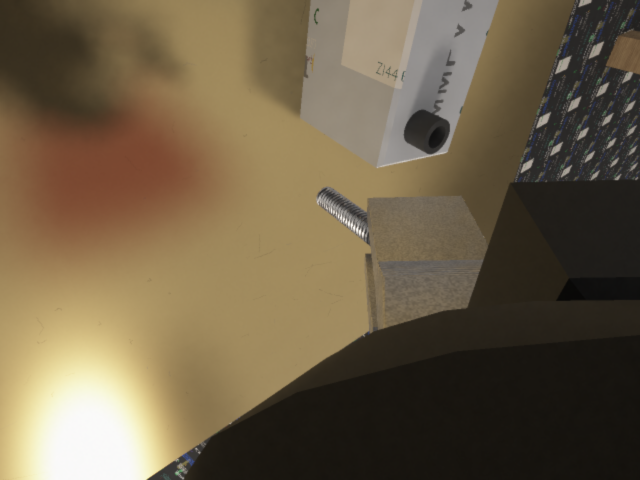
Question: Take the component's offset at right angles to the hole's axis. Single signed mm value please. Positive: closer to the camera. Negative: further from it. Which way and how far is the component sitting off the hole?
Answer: 29.8
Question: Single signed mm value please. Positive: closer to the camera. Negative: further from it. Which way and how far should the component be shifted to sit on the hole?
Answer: -29.8
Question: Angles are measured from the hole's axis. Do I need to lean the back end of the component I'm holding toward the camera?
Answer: No.
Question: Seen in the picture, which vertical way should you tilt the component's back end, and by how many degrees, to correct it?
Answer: Down, 3.7°
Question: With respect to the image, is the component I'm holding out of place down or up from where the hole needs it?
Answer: down
